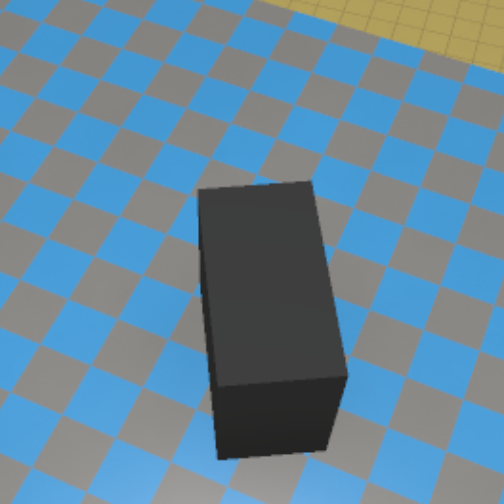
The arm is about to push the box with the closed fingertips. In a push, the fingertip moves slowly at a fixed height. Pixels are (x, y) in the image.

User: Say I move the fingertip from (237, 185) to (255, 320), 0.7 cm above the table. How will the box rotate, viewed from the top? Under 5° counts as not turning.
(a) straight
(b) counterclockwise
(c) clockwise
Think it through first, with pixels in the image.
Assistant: In the image, it goes mostly down.
The center of mass is at (263, 323). Projected to the push's height, it's at (260, 353).
The push's line passes through the center of mass.
Pushing down, through the center of mass, slides it with almost no turn.
Answer: a
